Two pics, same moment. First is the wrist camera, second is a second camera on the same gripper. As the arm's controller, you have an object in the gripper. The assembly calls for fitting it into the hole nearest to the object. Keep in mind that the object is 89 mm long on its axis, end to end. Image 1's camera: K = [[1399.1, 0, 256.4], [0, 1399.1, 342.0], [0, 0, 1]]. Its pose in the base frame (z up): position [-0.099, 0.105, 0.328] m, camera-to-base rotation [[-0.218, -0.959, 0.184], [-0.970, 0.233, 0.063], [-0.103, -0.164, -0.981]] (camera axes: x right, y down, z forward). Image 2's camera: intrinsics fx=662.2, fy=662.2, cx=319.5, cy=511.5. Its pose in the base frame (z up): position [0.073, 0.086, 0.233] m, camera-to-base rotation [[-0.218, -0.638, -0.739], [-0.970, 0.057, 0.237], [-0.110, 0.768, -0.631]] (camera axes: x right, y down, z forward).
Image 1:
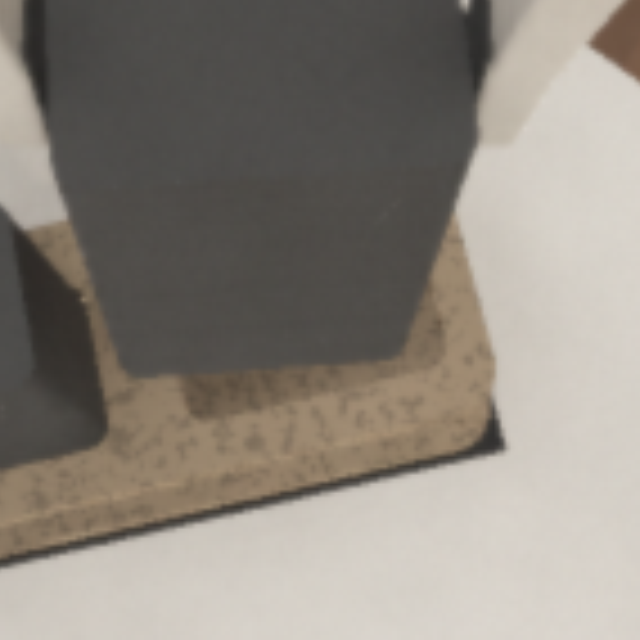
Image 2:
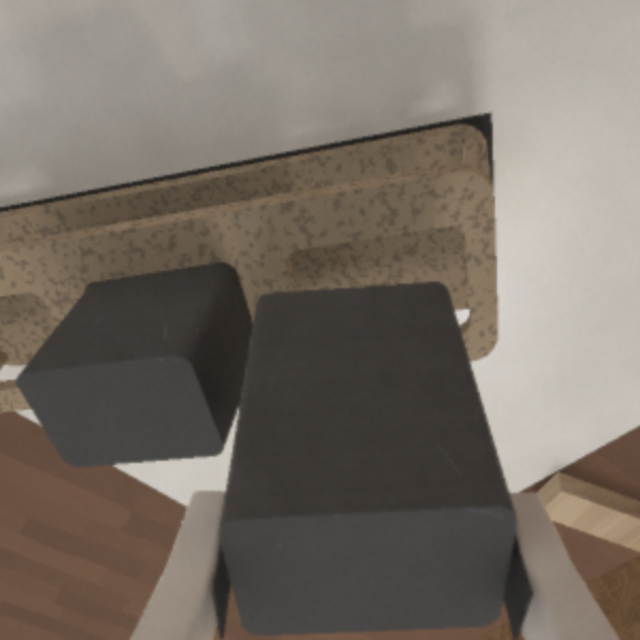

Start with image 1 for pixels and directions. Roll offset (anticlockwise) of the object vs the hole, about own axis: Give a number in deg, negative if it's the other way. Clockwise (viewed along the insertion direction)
-8
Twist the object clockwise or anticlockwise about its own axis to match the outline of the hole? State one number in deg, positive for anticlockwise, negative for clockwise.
8
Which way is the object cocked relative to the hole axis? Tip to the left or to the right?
left
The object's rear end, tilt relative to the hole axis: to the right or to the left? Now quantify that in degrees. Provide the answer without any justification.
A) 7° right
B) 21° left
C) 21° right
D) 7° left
A
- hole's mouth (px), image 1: [300, 312]
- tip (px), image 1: [257, 280]
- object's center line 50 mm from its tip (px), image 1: [257, 173]
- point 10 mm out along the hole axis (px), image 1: [295, 298]
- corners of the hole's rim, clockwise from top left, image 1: [154, 262], [409, 200], [452, 364], [188, 426]
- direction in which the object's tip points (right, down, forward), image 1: [0.00, 0.28, 0.96]
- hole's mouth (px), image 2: [379, 295]
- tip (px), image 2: [353, 344]
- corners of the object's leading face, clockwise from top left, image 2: [254, 294], [450, 280], [443, 389], [270, 399]
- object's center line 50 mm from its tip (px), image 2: [360, 452]
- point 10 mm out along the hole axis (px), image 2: [377, 310]
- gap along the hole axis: 27.6 mm
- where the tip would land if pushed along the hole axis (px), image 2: [362, 298]
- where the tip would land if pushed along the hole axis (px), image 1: [273, 320]
